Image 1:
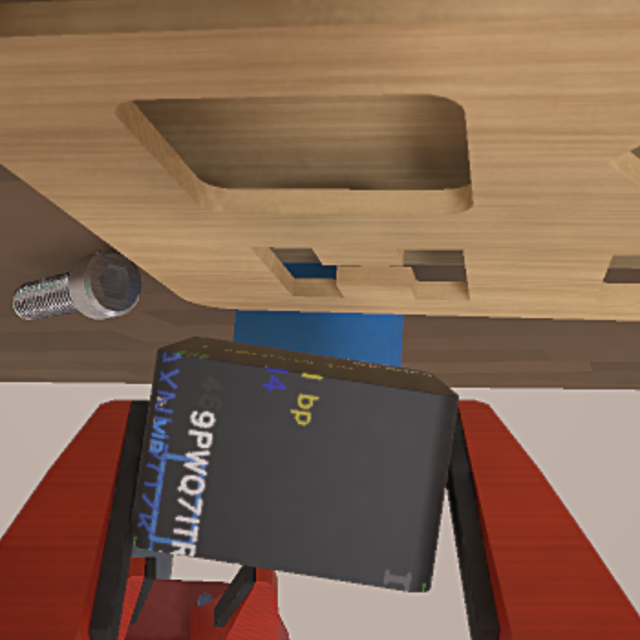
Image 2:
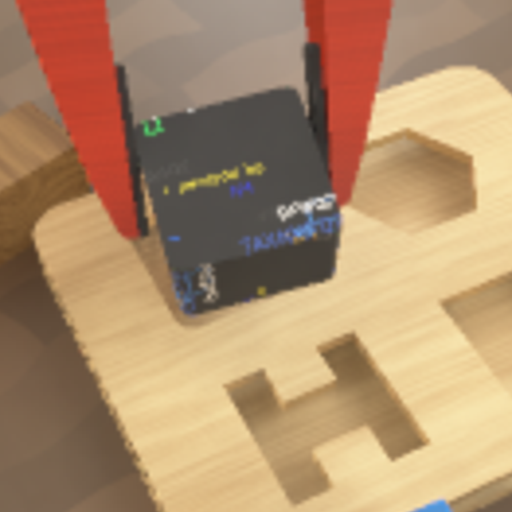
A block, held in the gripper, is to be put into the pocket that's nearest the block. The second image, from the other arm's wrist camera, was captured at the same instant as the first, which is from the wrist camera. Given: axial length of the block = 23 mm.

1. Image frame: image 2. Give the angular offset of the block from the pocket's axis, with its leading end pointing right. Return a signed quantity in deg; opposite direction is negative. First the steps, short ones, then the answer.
Leading end at (240, 229)
20 mm back along its center line: (236, 182)
If it were straight, that would be at (237, 163)
The difference has a component of 2.8 px left
At about 4.84 px/mm, that's 2.8 / 4.84 = 0.6 mm
Its back end leans asin(0.6 / 20) = 2° that way, so its leading end points right
So: 2

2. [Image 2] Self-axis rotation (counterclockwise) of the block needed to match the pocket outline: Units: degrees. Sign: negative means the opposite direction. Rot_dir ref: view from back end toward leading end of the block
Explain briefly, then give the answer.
Across its leading end, its midline runs from (163, 249) to (316, 209)
Matched to the pocket, that would run from (168, 262) to (310, 197)
So it's rolled about 11° clockwise
So: 11

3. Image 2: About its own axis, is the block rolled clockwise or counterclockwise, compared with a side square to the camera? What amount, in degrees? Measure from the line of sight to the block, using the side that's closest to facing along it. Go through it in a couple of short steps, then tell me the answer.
Across its leading end, its midline runs from (163, 249) to (316, 209)
Square to the camera, that would run from (161, 236) to (319, 222)
So it's rolled about 11° counterclockwise
So: counterclockwise, 11°

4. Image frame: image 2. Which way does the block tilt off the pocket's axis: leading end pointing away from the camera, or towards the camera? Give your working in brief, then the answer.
Leading end at (240, 229)
20 mm back along its center line: (236, 182)
If it were straight, that would be at (237, 163)
The difference has a component of 16.7 px towards the camera
At about 3.44 px/mm, that's 16.7 / 3.44 = 4.9 mm
Its back end leans asin(4.9 / 20) = 14° that way, so its leading end points away from the camera
So: away

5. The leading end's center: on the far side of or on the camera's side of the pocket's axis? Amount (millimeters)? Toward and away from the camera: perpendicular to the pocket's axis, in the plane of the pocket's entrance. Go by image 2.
camera's side, 13.6 mm

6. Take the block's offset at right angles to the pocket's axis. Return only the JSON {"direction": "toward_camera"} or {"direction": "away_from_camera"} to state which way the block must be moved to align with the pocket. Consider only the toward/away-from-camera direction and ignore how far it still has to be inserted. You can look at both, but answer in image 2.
{"direction": "away_from_camera"}

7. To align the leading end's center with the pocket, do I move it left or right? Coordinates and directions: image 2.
left
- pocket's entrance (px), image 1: (309, 164)
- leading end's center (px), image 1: (309, 362)
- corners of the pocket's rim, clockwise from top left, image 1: (101, 100), (463, 92), (474, 214), (205, 213)
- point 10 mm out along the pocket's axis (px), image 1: (304, 241)
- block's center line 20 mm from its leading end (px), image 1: (287, 511)
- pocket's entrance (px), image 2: (221, 250)
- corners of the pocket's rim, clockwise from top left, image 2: (121, 225), (256, 177), (326, 276), (182, 333)
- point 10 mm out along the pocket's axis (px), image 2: (220, 223)
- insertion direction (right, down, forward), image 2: [0.02, 0.53, 0.85]
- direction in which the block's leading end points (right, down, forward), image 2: [0.03, 0.31, 0.95]
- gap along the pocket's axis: 22.5 mm
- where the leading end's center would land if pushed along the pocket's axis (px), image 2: (242, 291)
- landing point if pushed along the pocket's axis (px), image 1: (321, 201)

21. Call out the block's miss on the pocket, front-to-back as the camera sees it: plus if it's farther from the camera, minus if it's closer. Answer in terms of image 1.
+14.3 mm

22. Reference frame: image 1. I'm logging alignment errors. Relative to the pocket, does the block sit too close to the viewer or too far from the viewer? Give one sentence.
It sits too far from the viewer.
